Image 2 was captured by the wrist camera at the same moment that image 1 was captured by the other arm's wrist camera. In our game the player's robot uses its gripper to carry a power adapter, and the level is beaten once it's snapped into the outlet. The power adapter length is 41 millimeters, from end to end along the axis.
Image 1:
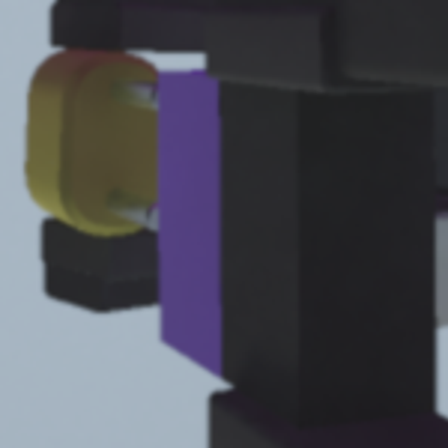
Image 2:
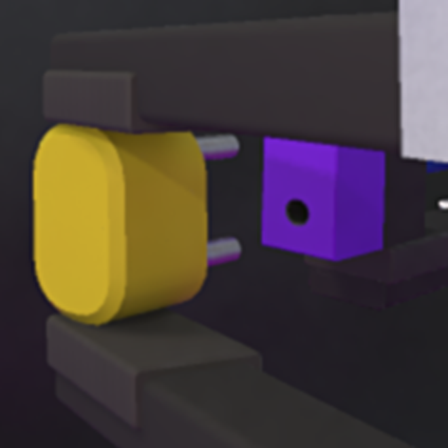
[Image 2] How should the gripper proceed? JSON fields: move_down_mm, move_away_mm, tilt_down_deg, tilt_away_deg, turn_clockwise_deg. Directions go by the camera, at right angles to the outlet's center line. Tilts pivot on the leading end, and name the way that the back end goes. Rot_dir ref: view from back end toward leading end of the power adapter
{"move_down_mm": -3.7, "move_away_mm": 3.5, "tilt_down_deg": 0, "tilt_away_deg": -1, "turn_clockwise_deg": 3}
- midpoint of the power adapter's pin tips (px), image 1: [161, 157]
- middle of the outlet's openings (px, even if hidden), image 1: [215, 201]
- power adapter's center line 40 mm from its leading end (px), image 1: [76, 132]
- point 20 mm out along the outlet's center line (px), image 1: [159, 182]
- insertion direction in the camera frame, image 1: [0.33, -0.01, -0.94]
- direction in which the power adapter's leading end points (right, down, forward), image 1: [0.35, 0.00, -0.94]
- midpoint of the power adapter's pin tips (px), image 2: [231, 196]
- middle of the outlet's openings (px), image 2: [298, 167]
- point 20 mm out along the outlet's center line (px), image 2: [241, 175]
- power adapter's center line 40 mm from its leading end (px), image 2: [75, 222]
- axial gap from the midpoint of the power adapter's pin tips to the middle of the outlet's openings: 29.4 mm
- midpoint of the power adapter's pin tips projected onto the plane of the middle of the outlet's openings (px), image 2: [317, 182]
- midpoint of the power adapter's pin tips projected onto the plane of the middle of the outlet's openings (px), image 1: [244, 180]
